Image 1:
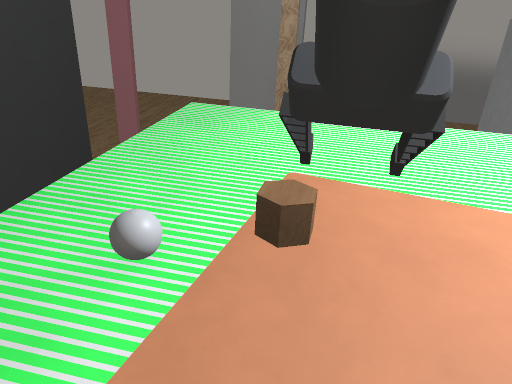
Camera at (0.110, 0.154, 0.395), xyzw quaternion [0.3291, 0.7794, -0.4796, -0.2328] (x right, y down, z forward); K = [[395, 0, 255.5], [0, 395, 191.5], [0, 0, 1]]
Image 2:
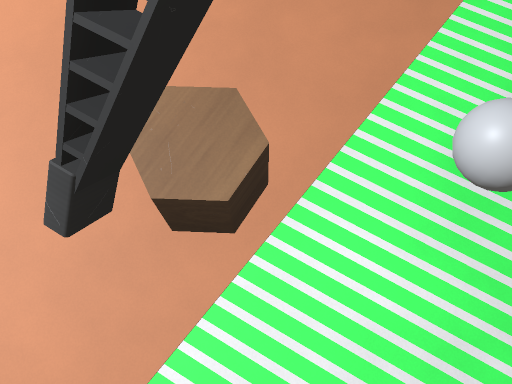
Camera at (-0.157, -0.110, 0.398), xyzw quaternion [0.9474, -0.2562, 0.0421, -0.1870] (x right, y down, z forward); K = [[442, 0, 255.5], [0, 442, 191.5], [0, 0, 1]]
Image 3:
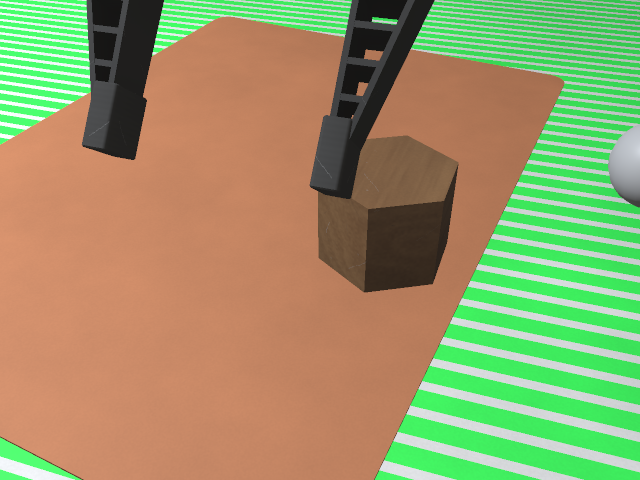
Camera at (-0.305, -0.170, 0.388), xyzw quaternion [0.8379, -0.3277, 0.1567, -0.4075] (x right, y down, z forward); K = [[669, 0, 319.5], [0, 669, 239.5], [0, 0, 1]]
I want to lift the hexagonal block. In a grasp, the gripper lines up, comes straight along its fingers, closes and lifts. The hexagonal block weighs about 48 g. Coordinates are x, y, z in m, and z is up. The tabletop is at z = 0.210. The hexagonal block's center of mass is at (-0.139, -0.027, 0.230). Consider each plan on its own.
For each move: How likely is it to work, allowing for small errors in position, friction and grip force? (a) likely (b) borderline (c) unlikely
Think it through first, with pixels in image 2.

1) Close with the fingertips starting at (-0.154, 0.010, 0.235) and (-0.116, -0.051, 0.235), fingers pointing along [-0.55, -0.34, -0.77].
Open fingertips: (130, 107) and (276, 177)
Their height above the table: 0.025 m
Way in: clear.
The fingers overlap it by 0.025 m from their tips.
Width at the pads: 0.048 m
Once gripped, the pads press on it head-on.
Weight: about 48 g
Center of mass: (202, 163)
The pads can hold that.
Answer: a

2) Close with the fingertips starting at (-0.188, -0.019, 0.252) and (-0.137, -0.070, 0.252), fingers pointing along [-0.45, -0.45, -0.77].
Open fingertips: (64, 182) and (254, 229)
Their height above the table: 0.042 m
Way in: clear.
The fingers overlap it by 0.005 m from their tips.
They meet a corner or a slope.
That's too steep for friction to hold.
Answer: c

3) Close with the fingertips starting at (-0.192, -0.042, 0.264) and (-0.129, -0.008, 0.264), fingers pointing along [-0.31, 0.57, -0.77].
Open fingertips: (61, 229) and (189, 70)
Their height above the table: 0.054 m
Way in: clear.
Between the pads: nothing. They close 0.011 m short of it.
Answer: c

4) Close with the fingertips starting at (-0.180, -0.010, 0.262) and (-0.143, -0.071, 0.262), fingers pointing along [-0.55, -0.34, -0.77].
Open fingertips: (63, 139) and (240, 230)
Their height above the table: 0.052 m
Way in: clear.
Between the pads: nothing. They close 0.009 m short of it.
Answer: c
